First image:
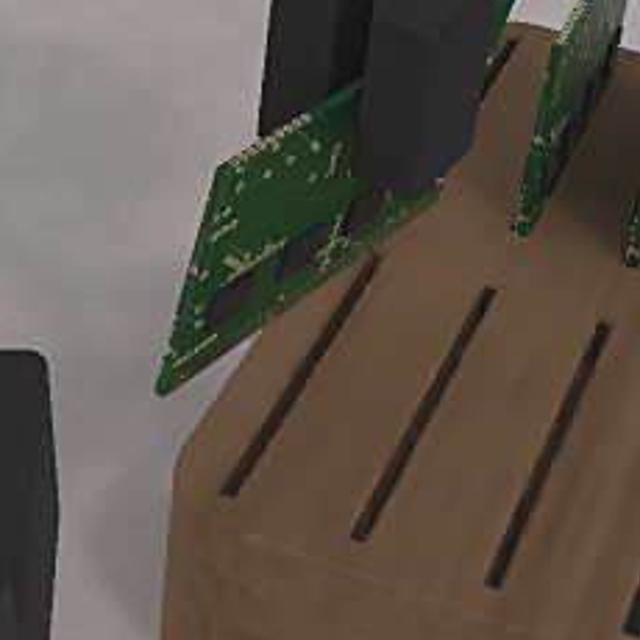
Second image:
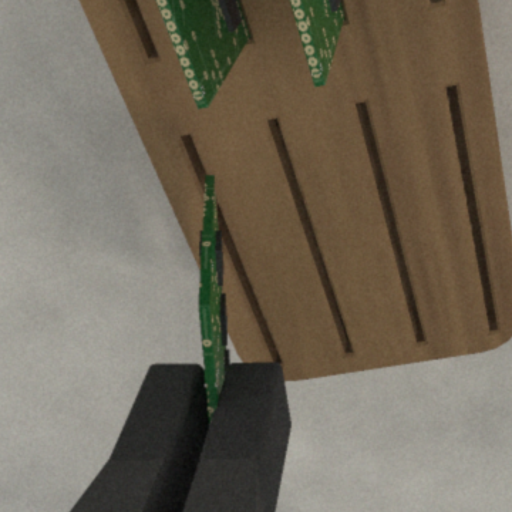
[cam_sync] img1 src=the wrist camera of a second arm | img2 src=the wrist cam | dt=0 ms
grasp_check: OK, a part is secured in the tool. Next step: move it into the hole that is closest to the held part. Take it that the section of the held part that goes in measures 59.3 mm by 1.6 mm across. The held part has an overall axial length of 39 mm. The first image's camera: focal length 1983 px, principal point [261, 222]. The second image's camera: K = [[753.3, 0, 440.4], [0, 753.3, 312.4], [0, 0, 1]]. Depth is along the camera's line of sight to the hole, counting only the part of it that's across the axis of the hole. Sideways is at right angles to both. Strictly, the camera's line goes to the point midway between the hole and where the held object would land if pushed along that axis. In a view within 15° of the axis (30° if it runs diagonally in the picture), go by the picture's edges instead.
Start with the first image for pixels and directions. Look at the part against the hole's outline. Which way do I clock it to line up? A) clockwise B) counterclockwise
B

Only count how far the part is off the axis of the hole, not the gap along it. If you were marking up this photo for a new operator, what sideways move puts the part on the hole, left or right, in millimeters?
Right, 2 mm

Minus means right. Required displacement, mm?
-2 mm

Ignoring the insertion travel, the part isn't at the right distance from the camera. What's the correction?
Move it farther from the camera.

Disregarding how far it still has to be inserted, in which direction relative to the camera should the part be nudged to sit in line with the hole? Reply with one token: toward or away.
away

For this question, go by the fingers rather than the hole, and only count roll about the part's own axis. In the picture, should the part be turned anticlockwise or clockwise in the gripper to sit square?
anticlockwise

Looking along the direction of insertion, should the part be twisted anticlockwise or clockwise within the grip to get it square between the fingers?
anticlockwise

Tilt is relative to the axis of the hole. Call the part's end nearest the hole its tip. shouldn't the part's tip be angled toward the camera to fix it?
yes

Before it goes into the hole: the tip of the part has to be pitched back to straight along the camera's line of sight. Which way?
Toward the lens

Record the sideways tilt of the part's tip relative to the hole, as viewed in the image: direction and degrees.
Left, 8°

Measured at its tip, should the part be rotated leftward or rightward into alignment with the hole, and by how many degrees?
Rightward, 8°
